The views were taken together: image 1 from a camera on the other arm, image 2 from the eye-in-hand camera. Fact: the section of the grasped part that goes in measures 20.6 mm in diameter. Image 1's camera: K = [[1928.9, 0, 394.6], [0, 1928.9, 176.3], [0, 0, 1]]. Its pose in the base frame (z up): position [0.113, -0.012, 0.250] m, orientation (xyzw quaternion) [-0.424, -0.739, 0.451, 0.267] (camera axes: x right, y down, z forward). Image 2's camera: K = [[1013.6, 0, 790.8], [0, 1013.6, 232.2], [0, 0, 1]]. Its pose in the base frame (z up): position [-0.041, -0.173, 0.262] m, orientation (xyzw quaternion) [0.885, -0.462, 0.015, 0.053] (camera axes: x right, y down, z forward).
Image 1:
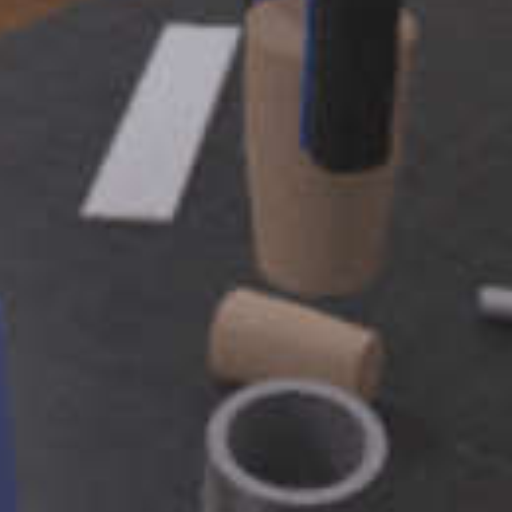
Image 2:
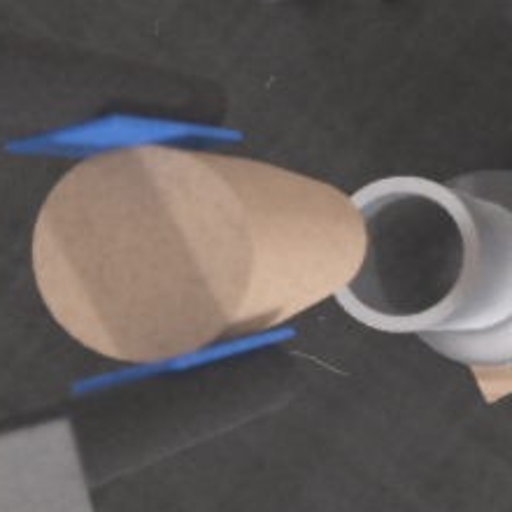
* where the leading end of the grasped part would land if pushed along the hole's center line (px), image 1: [298, 439]
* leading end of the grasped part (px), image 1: [317, 263]
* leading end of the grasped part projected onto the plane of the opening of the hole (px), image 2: [400, 253]
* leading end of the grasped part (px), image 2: [306, 239]
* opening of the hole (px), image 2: [401, 253]
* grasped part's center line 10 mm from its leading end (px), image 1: [320, 200]
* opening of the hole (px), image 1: [297, 439]
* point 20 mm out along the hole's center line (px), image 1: [308, 335]
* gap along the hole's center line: 0.0330 m
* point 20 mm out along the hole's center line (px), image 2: [349, 245]
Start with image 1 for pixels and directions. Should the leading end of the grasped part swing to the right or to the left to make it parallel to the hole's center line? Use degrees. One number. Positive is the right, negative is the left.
-2
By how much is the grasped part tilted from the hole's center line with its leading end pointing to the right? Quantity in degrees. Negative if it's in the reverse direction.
2
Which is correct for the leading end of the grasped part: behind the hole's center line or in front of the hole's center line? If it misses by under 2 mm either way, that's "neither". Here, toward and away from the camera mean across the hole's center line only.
neither
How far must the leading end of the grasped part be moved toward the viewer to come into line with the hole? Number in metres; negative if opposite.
0.0000
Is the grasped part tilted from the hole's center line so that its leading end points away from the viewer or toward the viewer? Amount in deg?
6 deg toward
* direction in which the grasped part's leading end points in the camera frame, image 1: [-0.07, 0.87, 0.49]
